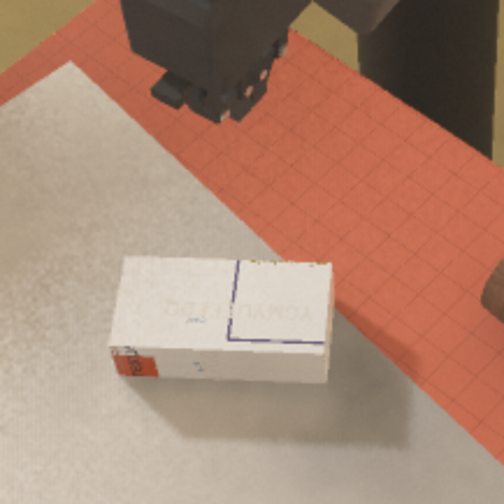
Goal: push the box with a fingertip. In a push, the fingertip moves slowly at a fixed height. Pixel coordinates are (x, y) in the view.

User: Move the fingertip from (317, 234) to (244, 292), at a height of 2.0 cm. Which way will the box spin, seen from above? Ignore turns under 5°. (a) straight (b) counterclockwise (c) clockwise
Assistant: c
